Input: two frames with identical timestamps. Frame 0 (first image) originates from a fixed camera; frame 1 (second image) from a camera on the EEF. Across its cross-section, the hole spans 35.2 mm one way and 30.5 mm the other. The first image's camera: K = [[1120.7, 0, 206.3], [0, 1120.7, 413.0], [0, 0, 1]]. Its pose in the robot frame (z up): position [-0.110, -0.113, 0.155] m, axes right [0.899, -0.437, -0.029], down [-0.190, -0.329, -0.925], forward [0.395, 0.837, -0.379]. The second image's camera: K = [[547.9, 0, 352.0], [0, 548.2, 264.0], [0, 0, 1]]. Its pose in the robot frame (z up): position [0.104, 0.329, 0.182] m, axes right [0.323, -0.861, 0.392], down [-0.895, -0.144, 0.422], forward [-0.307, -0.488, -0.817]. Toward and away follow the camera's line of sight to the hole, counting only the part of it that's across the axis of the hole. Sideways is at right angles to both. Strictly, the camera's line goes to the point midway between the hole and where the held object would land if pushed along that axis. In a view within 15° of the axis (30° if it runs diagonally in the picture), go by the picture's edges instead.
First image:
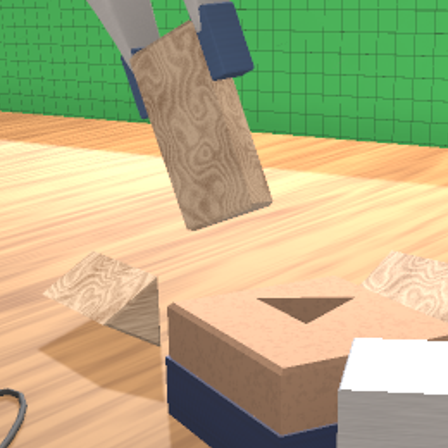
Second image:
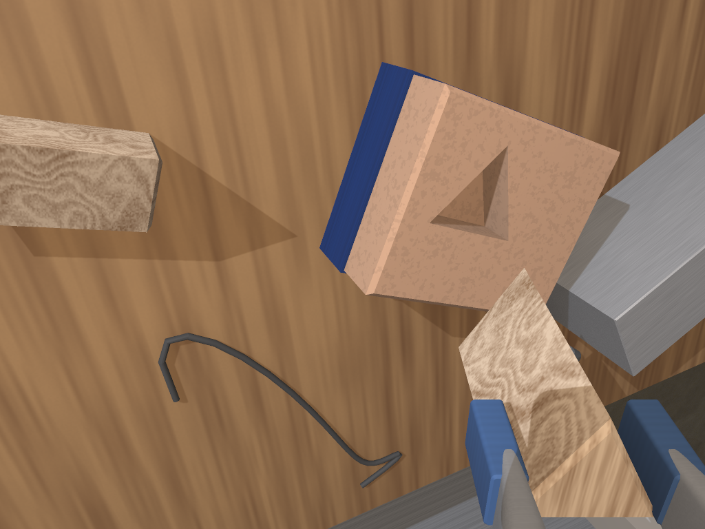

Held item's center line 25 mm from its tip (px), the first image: (213, 140)
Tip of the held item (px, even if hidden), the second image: (514, 319)
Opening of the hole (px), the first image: (305, 306)
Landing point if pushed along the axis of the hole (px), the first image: (240, 315)
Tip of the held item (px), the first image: (238, 215)
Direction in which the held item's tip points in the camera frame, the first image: [0.32, 0.94, 0.11]
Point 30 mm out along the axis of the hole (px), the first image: (306, 219)
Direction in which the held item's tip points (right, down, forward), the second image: [0.00, -0.47, 0.88]
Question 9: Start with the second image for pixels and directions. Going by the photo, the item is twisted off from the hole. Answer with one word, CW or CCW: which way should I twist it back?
CW
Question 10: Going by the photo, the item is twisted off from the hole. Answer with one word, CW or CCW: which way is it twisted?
CCW
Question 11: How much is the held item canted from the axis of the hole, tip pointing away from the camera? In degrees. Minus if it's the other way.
18
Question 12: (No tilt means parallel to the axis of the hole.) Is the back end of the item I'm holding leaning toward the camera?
Yes.
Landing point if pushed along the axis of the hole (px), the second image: (451, 269)
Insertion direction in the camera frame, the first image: [0.03, 0.92, 0.38]
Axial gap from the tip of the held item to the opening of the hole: 34.2 mm
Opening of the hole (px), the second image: (482, 204)
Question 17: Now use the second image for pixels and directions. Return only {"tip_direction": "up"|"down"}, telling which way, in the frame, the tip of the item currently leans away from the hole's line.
{"tip_direction": "up"}
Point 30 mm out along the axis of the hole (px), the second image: (544, 239)
